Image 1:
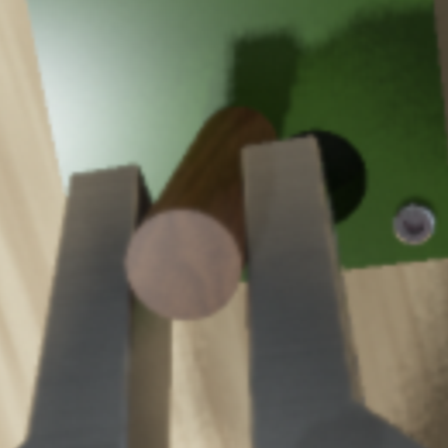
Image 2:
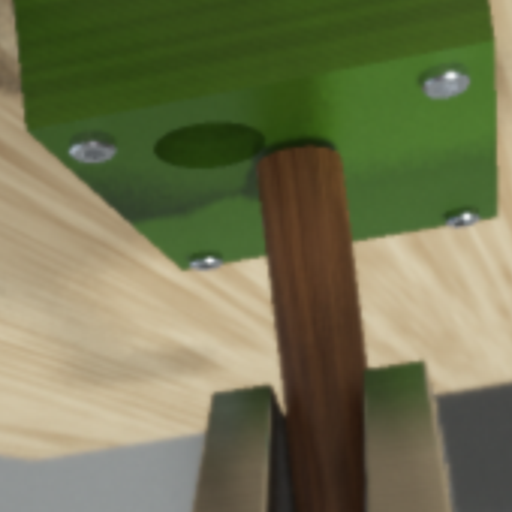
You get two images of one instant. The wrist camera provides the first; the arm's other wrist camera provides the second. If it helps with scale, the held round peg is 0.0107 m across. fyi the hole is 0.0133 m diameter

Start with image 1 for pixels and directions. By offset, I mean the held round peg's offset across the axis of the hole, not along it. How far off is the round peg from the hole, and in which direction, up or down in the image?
4.5 mm up

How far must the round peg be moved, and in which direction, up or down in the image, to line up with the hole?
4.5 mm down

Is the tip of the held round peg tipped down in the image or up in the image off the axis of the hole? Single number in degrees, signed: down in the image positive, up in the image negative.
0

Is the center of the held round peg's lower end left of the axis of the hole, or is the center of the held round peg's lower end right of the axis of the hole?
Left

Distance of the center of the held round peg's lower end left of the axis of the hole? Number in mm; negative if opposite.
+10.3

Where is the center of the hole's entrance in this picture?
(316, 179)

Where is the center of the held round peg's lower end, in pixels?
(237, 146)

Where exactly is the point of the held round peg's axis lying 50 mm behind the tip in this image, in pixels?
(184, 264)

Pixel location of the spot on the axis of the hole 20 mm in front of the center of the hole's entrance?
(309, 221)

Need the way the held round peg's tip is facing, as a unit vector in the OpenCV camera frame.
[0.12, -0.31, 0.94]

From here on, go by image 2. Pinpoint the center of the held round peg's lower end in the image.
(299, 164)

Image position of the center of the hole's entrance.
(210, 146)

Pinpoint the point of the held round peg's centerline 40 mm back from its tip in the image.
(338, 487)

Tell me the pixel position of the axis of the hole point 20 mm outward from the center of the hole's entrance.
(228, 310)

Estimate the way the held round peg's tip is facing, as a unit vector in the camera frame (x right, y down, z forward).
[-0.12, -0.99, 0.09]

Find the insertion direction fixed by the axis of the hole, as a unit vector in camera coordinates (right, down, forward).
[-0.12, -0.99, 0.09]

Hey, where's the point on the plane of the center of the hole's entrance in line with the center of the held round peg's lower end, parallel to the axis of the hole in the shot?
(297, 151)

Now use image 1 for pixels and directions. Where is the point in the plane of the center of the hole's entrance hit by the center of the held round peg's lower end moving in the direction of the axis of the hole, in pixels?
(238, 143)

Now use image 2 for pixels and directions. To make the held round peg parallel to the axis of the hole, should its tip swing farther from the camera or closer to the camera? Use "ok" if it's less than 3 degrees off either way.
ok

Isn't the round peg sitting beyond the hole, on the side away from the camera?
Yes

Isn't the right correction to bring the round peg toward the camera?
Yes
